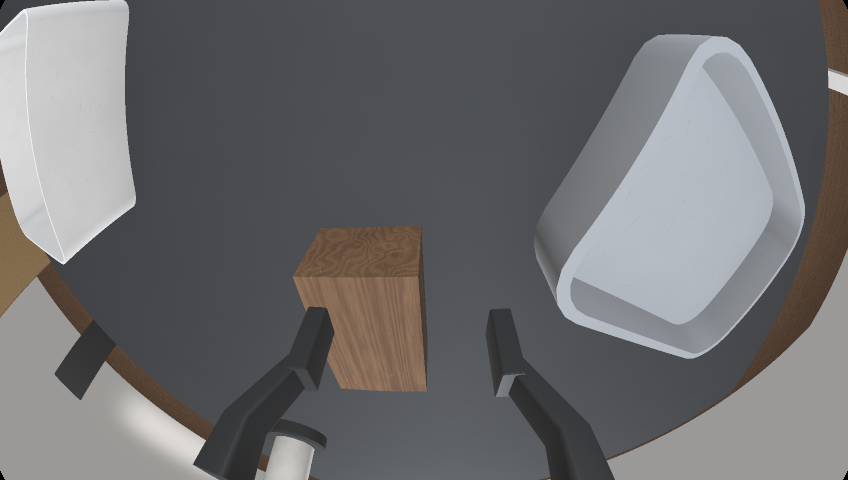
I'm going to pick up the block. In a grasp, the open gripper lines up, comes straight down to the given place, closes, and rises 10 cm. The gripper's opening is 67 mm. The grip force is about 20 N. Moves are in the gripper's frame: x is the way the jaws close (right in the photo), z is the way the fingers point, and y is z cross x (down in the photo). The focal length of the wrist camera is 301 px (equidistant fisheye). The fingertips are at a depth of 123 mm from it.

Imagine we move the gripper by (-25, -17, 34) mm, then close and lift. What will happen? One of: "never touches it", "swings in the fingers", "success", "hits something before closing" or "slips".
success

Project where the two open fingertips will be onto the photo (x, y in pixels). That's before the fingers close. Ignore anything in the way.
(297, 245) and (429, 245)

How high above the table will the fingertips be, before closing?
23 mm
